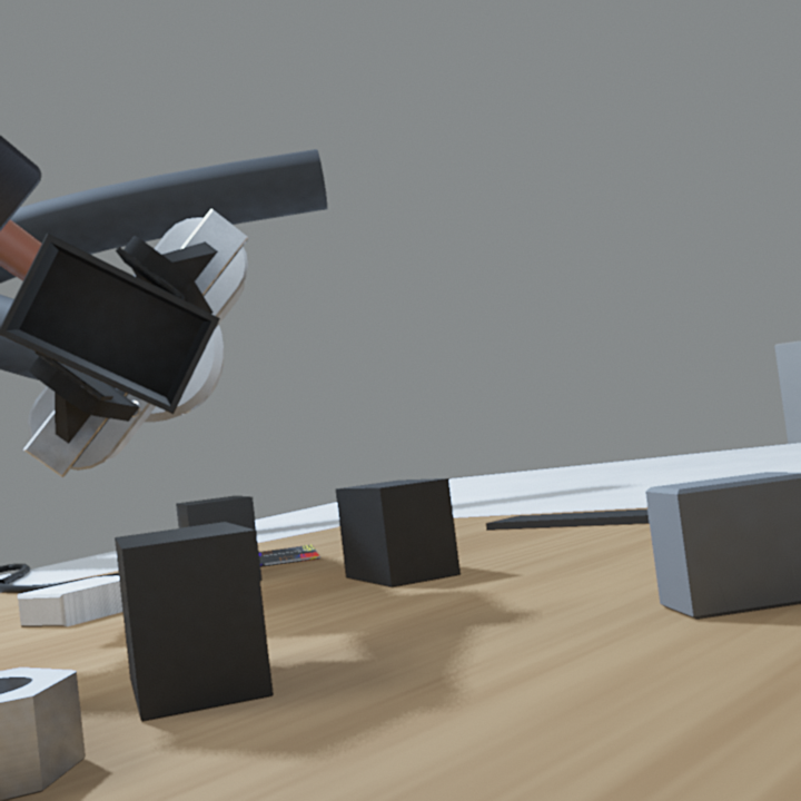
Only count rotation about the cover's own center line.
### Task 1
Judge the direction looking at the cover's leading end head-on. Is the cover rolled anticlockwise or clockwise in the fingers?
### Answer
Anticlockwise
